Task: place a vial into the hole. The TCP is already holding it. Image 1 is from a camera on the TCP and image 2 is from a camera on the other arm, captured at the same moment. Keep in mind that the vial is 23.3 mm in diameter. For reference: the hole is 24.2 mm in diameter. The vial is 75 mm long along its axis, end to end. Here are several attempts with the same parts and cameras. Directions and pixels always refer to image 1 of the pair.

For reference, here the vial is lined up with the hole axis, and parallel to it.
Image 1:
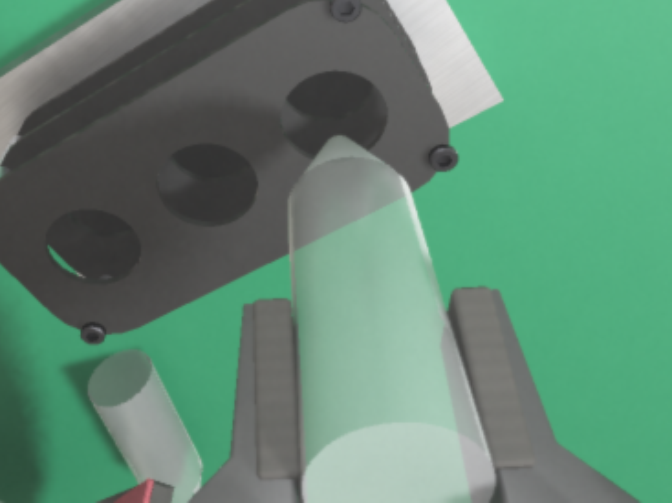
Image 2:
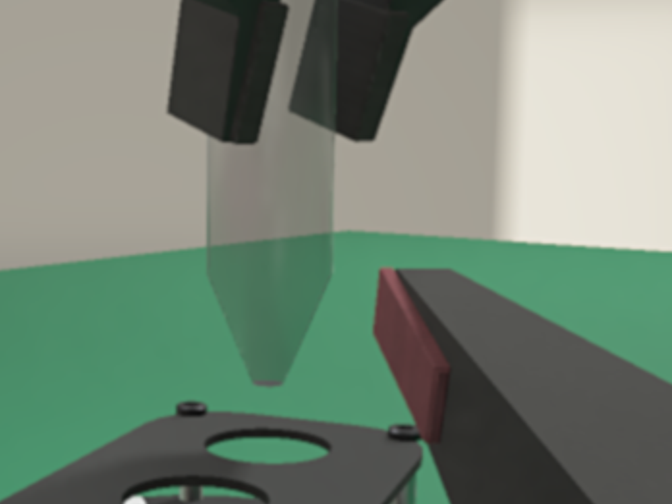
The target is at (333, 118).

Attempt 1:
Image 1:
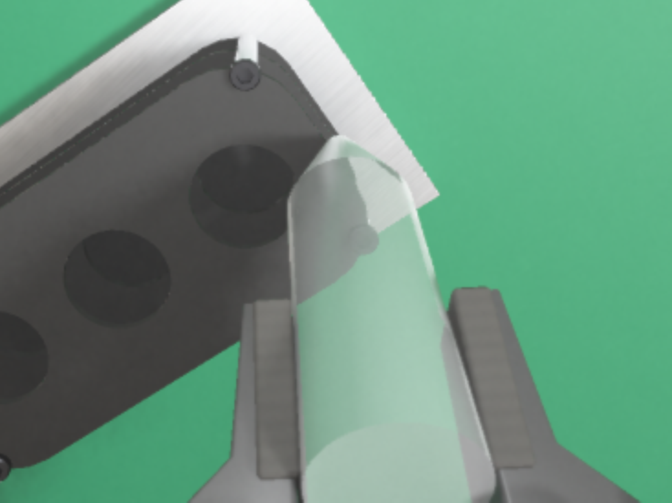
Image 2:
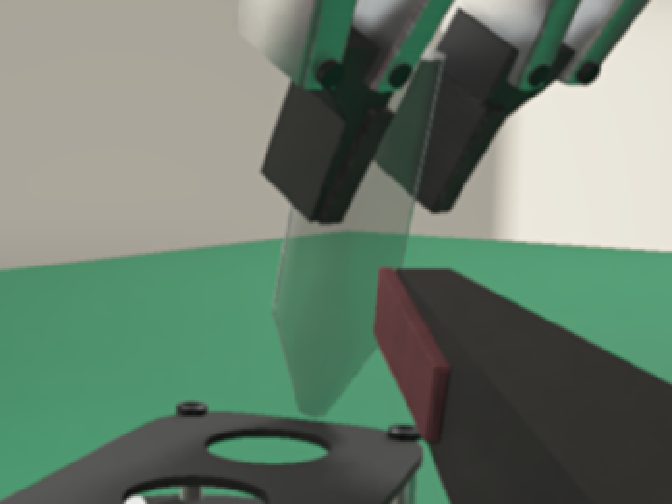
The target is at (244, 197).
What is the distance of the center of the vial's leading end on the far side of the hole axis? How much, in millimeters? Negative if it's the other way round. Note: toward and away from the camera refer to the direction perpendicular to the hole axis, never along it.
-10
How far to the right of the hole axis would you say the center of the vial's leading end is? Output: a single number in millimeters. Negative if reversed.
21
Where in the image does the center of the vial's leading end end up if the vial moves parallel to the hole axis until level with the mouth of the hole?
(338, 145)
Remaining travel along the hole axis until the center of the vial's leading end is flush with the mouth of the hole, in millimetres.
1 mm

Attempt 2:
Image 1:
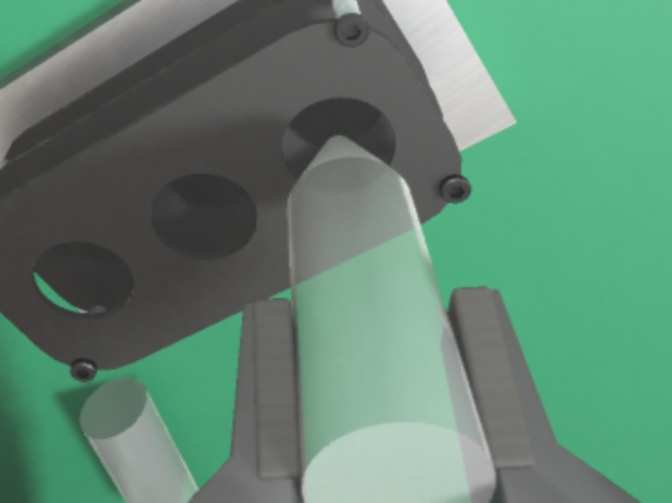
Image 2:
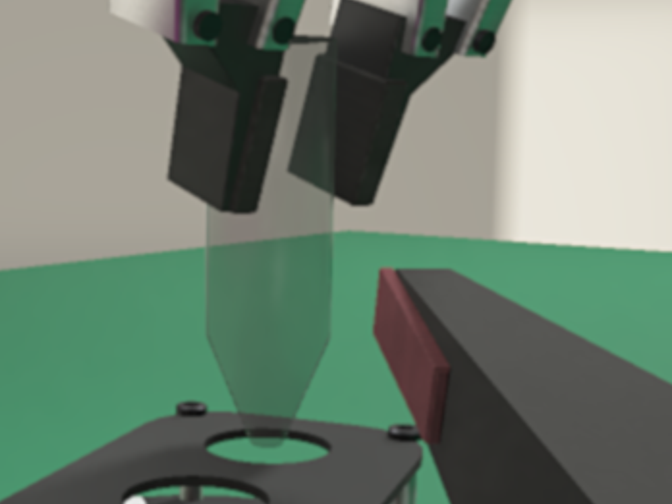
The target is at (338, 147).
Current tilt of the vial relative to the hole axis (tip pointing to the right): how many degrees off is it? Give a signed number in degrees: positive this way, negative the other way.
-0.1
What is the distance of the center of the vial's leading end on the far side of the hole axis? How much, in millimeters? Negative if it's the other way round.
0
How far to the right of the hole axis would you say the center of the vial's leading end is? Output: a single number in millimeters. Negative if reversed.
0
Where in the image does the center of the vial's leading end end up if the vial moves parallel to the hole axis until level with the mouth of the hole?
(338, 146)
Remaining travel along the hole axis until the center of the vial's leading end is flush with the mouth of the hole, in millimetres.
0 mm

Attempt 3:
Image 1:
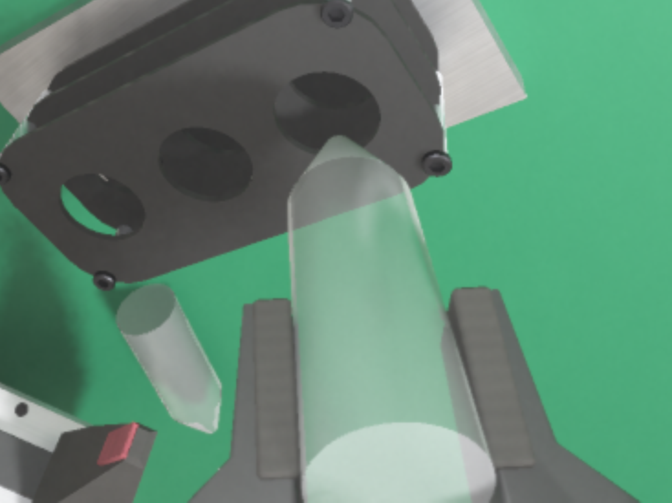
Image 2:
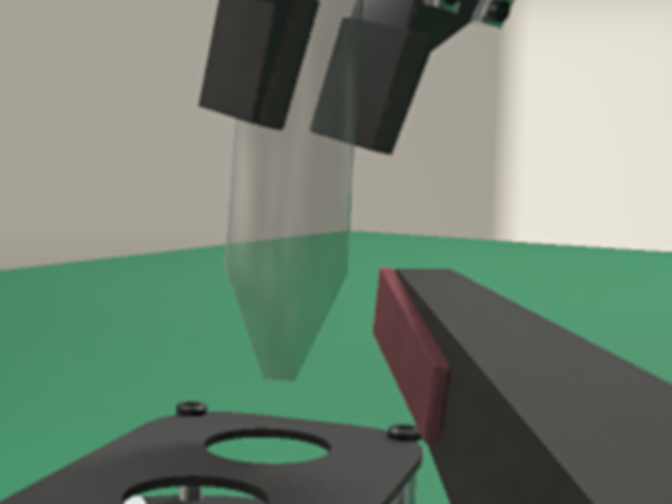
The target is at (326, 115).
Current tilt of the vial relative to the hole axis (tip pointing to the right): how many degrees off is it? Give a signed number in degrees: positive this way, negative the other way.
-8.8
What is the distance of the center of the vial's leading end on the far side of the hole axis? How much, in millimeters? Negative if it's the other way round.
-1
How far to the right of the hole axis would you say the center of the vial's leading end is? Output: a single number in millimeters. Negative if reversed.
4
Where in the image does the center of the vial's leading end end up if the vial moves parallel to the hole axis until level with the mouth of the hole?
(342, 113)
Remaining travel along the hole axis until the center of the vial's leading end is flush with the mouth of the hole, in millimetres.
12 mm
